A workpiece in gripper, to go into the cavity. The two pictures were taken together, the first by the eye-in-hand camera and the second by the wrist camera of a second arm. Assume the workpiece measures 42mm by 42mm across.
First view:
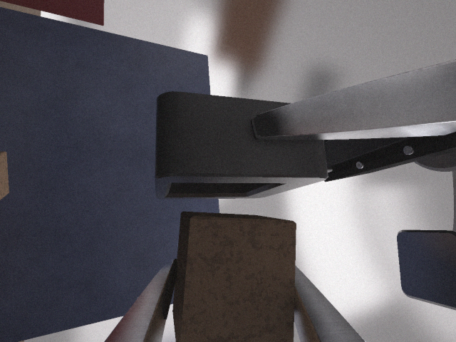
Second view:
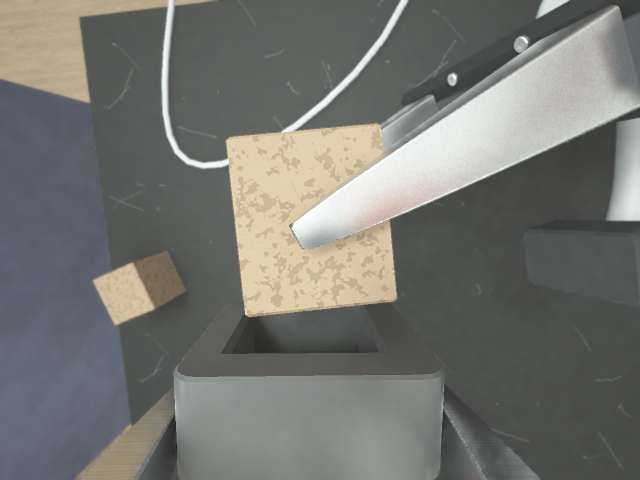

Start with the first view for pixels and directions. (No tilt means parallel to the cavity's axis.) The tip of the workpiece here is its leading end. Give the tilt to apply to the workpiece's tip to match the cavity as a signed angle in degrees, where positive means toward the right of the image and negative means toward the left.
-6°
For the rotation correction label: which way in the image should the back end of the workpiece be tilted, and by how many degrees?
Right, 6°
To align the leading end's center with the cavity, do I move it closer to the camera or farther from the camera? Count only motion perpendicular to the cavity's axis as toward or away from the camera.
Farther
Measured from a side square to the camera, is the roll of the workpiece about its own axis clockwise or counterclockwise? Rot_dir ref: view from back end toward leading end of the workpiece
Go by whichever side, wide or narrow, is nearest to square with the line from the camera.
Clockwise
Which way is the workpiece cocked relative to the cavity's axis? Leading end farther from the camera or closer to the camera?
Closer
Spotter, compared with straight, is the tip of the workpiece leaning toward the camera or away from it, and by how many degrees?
Toward the camera, 5°
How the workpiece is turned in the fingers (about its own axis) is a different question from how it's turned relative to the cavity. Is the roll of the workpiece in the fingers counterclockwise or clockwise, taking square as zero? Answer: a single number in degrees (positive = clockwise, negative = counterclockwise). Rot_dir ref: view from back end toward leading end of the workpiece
+14
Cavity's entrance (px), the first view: (217, 191)
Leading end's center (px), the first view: (231, 215)
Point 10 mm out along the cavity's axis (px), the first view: (218, 212)
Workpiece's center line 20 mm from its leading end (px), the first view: (228, 260)
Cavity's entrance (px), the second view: (306, 323)
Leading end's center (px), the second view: (319, 295)
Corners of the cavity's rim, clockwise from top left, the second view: (253, 305), (359, 304), (380, 349), (229, 350)
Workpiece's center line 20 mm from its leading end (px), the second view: (313, 236)
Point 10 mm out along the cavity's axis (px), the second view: (306, 296)
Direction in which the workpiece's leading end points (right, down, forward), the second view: [0.10, 0.99, 0.04]
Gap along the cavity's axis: 11.6 mm
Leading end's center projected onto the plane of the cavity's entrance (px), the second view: (319, 328)
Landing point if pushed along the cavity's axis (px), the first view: (230, 190)
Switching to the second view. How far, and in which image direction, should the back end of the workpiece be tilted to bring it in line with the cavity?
6° to the right
